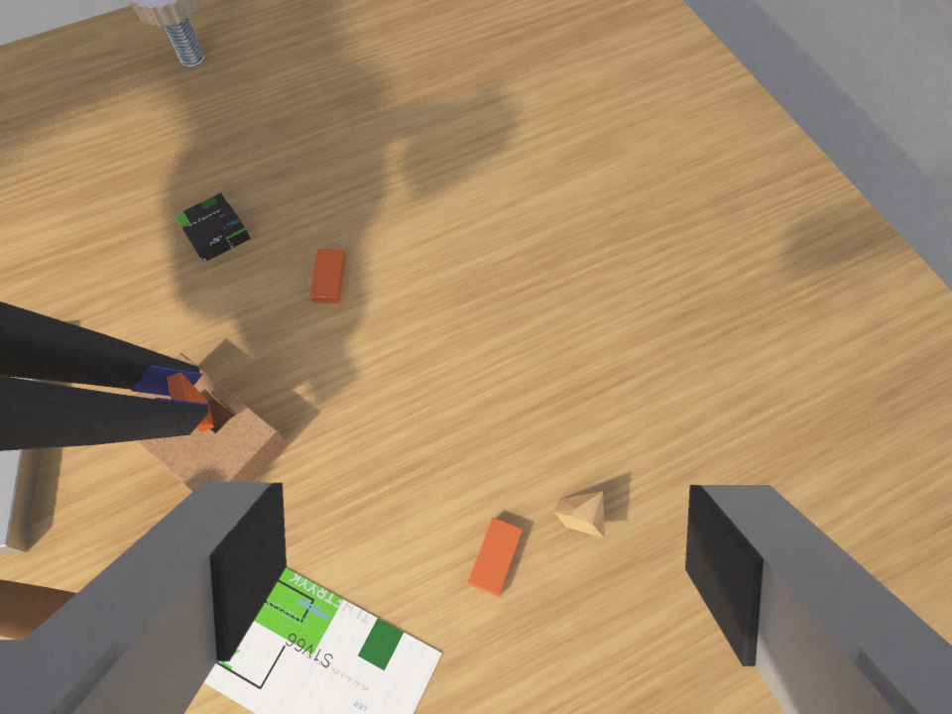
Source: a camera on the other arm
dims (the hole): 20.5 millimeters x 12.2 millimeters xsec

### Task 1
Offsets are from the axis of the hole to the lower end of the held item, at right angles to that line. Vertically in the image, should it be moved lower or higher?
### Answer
Higher

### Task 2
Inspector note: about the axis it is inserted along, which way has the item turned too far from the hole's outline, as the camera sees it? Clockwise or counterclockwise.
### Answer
clockwise

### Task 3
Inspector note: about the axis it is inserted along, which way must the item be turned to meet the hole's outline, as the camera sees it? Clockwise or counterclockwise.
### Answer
counterclockwise

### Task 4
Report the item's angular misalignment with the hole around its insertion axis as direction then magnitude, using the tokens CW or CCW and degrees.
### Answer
CW 30.0

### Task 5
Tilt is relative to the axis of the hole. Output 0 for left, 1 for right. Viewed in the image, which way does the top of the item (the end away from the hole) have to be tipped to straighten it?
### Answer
1

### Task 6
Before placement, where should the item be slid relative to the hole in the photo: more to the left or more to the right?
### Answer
It should be slid more to the right.

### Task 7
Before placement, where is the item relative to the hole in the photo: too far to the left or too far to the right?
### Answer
It's too far to the left.

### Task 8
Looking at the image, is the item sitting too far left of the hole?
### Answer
Yes
